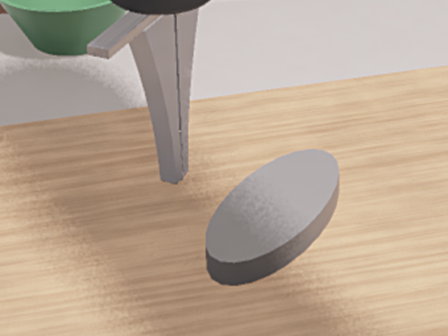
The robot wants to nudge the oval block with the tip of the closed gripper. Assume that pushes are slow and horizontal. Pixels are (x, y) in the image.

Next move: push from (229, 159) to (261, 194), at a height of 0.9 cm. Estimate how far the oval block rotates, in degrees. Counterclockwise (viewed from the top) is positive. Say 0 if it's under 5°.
0
